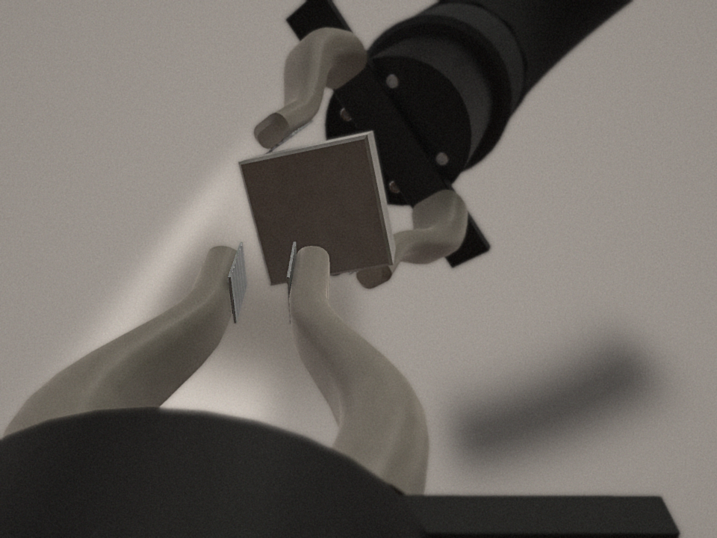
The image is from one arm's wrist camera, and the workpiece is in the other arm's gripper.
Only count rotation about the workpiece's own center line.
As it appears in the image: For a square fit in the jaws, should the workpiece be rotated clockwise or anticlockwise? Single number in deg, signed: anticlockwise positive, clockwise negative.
23
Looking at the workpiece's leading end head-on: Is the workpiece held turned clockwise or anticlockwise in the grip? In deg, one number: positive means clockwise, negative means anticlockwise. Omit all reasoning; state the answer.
23
